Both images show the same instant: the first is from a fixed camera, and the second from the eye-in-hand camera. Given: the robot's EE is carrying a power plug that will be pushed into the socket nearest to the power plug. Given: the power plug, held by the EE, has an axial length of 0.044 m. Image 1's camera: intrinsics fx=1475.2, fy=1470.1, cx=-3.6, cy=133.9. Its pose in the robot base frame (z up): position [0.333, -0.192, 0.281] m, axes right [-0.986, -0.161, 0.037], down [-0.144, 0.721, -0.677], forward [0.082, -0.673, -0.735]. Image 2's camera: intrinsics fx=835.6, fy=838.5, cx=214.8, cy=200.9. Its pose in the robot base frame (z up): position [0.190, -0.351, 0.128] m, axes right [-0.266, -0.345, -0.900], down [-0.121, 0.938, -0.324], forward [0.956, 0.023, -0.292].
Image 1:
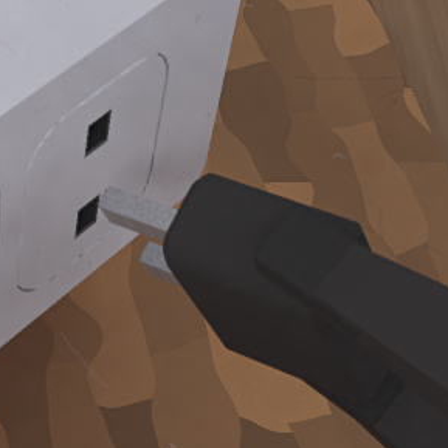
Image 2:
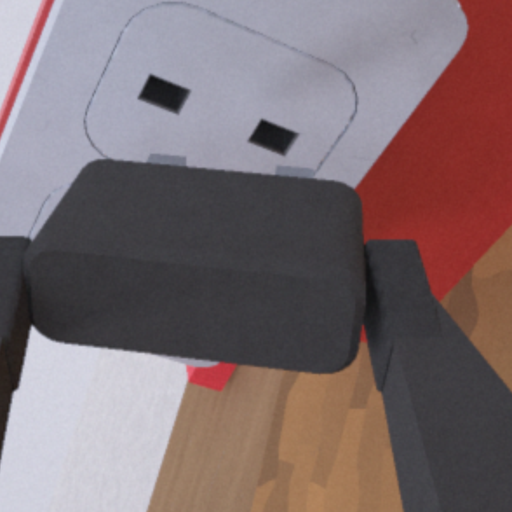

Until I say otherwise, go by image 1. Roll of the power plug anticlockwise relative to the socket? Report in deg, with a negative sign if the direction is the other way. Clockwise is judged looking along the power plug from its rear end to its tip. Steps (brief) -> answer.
Across its tip, its midline runs from [122, 241] to [133, 221]
Matched to the socket, that would run from [121, 238] to [134, 224]
So it's rolled about 24° anticlockwise
Answer: 24
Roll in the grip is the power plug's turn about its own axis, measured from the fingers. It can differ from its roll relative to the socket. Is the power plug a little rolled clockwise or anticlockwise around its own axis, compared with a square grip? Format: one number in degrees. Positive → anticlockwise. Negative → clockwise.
-1
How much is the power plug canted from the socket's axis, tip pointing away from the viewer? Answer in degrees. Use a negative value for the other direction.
7
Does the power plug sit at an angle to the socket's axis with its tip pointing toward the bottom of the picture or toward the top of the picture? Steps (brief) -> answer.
Tip at [128, 231]
20 mm back along its center line: [230, 269]
If it were straight, that would be at [218, 299]
The difference has a component of 30.9 px toward the top of the picture
At about 6.07 px/mm, that's 30.9 / 6.07 = 5.1 mm
Its rear end leans asin(5.1 / 20) = 15° that way, so its tip points toward the bottom of the picture
Answer: down
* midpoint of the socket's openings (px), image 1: [92, 176]
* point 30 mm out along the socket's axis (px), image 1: [227, 276]
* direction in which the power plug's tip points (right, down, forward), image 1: [-0.79, -0.28, 0.55]
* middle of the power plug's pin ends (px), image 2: [230, 170]
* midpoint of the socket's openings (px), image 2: [220, 116]
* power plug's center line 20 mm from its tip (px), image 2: [214, 223]
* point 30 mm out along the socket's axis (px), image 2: [224, 227]
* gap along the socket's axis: 11.0 mm
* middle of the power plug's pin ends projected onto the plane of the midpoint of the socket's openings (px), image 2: [229, 133]
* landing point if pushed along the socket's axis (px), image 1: [80, 195]
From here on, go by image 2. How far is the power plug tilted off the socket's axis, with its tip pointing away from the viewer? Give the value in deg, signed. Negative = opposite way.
14
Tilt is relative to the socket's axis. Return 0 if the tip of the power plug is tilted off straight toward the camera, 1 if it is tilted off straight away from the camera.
1
